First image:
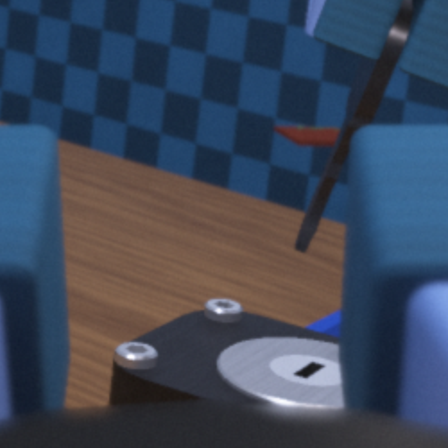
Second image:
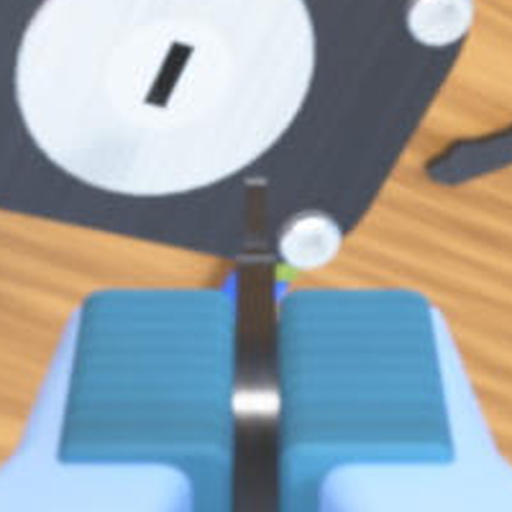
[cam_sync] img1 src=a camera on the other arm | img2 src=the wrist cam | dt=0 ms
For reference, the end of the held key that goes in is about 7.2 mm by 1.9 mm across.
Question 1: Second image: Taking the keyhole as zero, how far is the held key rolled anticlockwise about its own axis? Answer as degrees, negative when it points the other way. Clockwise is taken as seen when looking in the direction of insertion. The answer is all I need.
25

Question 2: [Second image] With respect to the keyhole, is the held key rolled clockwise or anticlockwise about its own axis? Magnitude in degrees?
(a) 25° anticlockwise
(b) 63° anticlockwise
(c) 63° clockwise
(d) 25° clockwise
a

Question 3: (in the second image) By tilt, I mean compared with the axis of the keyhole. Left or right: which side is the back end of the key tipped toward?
Left

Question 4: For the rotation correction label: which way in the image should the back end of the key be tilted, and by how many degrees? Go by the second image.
Right, 11°

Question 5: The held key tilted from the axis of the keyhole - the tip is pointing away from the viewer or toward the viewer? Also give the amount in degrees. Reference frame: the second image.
13° away
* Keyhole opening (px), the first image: (309,370)
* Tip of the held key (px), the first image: (300,248)
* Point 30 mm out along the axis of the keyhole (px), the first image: (332,193)
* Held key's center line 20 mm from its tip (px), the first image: (344,141)
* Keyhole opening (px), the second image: (168,74)
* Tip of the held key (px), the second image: (256,188)
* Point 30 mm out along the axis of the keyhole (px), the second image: (237,263)
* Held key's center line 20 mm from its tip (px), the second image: (256,306)
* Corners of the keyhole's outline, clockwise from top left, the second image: (172,39), (196,46), (164,109), (141,103)
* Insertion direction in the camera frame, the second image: [-0.24, -0.61, 0.75]
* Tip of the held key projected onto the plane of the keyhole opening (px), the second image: (207,67)
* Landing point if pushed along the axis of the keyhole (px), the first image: (285,367)

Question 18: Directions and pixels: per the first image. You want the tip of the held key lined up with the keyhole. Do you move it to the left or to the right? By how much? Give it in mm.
4.0 mm right

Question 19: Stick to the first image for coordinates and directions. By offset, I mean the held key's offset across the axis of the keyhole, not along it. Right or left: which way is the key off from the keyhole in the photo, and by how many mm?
Left, 4.0 mm

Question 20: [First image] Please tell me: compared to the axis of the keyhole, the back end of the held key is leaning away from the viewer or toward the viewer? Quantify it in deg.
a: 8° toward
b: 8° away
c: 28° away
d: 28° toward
a

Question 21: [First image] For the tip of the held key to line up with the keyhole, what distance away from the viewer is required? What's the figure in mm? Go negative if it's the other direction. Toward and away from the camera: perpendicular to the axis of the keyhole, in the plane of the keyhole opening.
0.4
